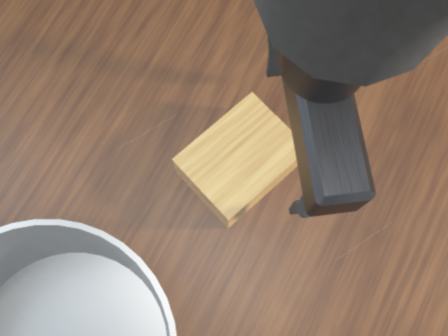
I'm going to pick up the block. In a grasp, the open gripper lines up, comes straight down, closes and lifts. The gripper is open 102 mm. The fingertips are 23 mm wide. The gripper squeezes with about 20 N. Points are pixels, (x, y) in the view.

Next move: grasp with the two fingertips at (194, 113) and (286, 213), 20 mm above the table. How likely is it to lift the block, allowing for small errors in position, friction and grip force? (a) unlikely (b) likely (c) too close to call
b
